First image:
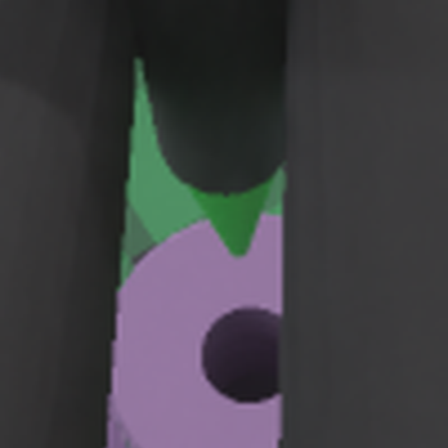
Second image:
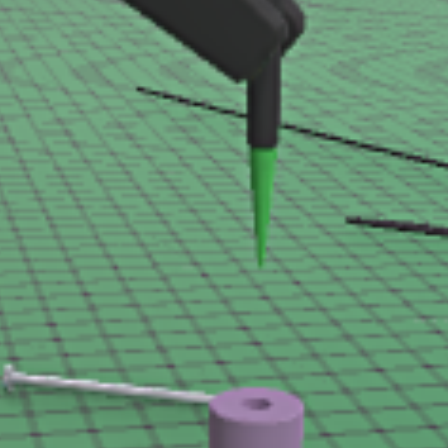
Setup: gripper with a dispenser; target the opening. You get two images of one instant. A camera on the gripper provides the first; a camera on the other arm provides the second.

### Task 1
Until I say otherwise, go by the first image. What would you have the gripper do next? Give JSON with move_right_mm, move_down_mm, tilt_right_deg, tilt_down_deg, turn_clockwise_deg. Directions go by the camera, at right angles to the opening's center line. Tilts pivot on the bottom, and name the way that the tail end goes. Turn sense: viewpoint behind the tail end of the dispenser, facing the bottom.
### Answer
{"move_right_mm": 0.0, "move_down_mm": 0.3, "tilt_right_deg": 0, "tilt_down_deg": 0, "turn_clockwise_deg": 0}
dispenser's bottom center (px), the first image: [238, 248]
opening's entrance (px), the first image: [249, 355]
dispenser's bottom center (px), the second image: [260, 267]
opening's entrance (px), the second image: [256, 403]
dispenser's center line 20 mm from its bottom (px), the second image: [262, 164]
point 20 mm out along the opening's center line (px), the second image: [258, 308]
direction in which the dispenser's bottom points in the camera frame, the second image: [-0.01, 0.93, 0.37]
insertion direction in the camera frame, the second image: [-0.01, 0.93, 0.38]
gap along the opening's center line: 28.4 mm
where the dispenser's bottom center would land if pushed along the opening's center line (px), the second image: [257, 404]
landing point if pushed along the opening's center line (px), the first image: [250, 351]
